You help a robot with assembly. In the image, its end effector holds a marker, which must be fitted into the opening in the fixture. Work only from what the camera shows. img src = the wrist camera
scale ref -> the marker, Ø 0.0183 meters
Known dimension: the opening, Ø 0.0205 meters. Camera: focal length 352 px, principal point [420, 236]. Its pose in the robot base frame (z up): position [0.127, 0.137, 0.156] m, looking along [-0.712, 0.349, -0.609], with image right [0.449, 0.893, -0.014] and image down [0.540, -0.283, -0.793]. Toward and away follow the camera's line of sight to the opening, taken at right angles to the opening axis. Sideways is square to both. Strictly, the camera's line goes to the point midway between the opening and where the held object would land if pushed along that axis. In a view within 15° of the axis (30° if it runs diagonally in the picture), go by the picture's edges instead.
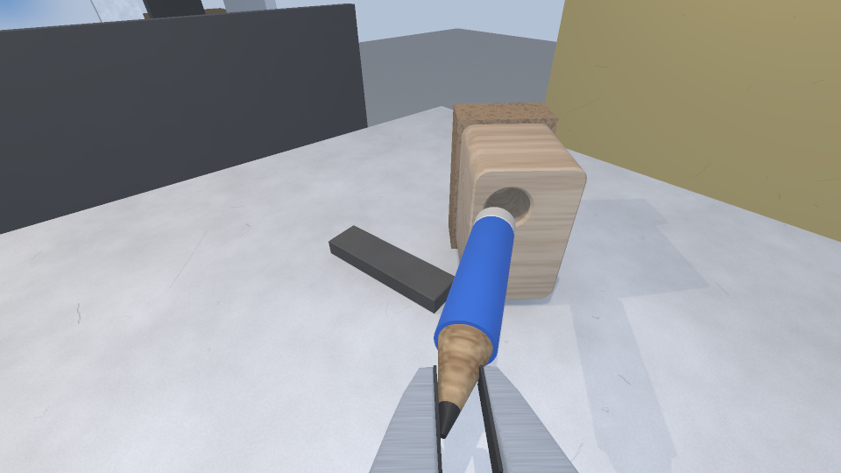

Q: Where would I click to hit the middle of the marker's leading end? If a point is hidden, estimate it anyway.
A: [495, 224]

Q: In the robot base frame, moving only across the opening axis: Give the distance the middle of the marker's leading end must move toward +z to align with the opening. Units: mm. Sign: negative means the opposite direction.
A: 5.1

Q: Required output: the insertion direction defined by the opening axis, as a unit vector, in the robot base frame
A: [-0.90, 0.44, 0.00]

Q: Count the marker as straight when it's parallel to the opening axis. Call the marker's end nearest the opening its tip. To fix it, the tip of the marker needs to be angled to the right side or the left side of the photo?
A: It needs to be angled to the left side.

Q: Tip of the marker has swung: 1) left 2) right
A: 2

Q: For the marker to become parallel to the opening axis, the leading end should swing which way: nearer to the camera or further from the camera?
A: Nearer

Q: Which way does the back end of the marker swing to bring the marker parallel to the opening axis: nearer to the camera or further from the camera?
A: Further

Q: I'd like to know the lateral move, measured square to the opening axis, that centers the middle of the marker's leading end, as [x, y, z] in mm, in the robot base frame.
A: [2.8, 5.6, 5.1]

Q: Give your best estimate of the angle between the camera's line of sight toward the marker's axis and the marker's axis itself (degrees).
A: 29 degrees

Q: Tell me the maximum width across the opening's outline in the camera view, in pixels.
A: 46 px

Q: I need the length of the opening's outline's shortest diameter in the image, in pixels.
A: 36 px

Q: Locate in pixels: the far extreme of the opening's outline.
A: [513, 225]

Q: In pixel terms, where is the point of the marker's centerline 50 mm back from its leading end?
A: [477, 293]

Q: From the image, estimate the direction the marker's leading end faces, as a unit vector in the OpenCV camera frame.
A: [0.29, -0.50, 0.82]

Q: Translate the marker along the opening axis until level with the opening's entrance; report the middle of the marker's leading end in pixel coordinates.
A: [493, 218]

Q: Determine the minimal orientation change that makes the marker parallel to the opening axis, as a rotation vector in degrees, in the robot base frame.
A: [3, 6, 17]

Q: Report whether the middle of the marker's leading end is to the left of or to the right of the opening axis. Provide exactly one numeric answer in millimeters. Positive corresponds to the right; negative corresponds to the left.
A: -7.7

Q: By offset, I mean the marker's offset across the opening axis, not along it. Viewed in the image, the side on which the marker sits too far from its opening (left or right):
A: Left

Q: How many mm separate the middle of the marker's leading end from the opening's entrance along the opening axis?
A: 4.6 mm

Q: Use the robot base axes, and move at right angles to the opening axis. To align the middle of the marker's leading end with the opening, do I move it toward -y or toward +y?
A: +y

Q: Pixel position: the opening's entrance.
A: [508, 209]

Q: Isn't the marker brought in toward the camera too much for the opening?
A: No

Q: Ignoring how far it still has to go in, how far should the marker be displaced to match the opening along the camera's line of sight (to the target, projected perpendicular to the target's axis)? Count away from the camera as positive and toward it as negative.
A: -2.4 mm

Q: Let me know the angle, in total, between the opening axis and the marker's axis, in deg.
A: 18 degrees
